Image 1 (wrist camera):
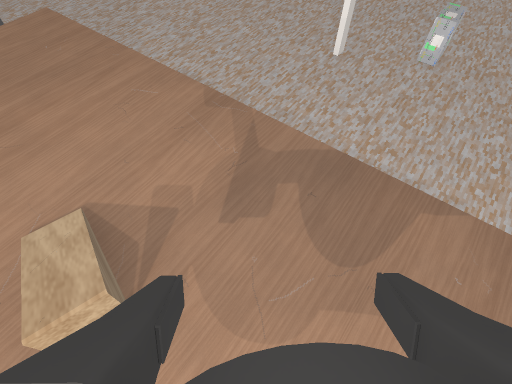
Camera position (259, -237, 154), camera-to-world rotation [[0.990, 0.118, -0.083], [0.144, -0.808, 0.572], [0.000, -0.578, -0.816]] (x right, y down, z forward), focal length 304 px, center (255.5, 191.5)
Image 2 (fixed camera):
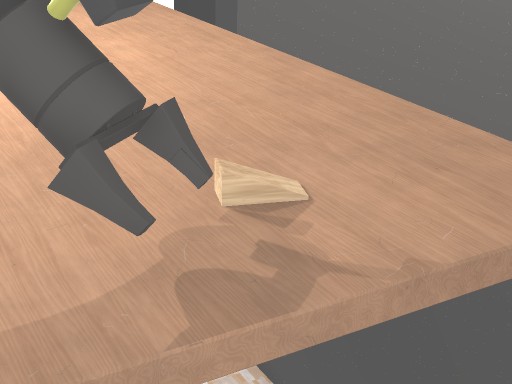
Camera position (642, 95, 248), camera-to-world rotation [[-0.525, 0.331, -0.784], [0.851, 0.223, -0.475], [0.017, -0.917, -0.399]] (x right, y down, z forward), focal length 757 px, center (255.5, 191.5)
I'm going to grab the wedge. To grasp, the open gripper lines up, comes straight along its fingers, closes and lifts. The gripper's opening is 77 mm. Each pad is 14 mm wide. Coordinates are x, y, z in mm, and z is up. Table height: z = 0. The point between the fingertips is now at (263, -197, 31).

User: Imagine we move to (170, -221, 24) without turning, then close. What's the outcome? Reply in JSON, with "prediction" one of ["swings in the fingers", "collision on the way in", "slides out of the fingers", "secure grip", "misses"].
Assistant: {"prediction": "slides out of the fingers"}
